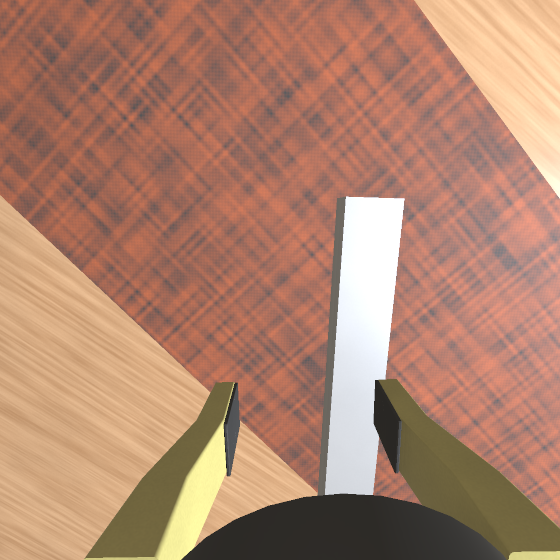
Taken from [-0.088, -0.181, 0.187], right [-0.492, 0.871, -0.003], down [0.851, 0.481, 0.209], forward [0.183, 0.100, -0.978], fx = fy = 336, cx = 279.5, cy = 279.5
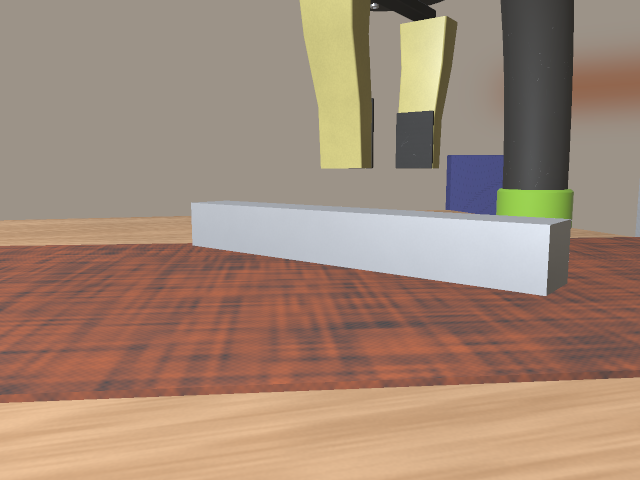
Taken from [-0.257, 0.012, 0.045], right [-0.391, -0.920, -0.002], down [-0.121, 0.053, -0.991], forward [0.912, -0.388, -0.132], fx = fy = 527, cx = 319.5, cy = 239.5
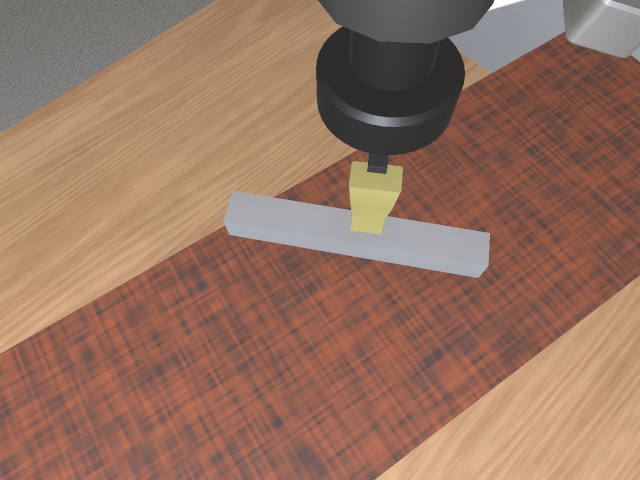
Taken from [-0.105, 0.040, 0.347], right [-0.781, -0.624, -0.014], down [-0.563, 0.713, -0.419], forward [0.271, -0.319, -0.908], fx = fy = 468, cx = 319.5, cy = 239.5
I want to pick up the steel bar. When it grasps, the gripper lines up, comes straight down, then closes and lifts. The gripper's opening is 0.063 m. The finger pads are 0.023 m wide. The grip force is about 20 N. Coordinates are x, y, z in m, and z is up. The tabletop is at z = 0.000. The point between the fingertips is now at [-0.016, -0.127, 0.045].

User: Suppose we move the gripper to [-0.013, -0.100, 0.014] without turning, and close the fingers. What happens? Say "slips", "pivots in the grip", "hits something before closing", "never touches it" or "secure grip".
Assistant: secure grip
